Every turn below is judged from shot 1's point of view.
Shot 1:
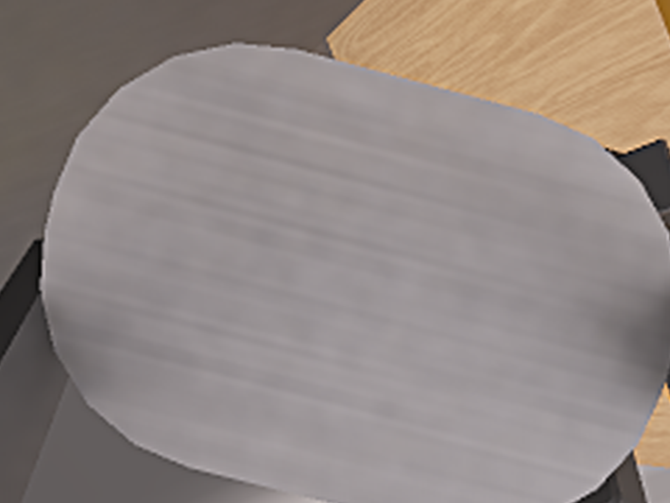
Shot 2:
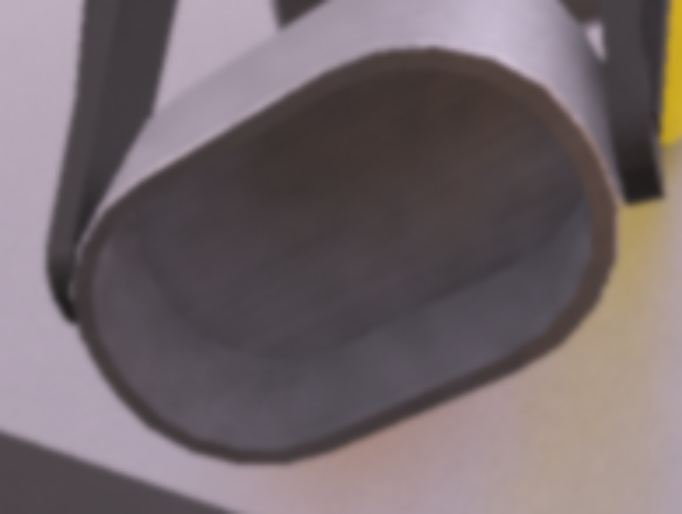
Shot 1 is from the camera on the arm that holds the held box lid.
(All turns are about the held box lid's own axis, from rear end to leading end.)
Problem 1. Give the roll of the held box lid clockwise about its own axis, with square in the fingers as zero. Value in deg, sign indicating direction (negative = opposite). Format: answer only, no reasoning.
16
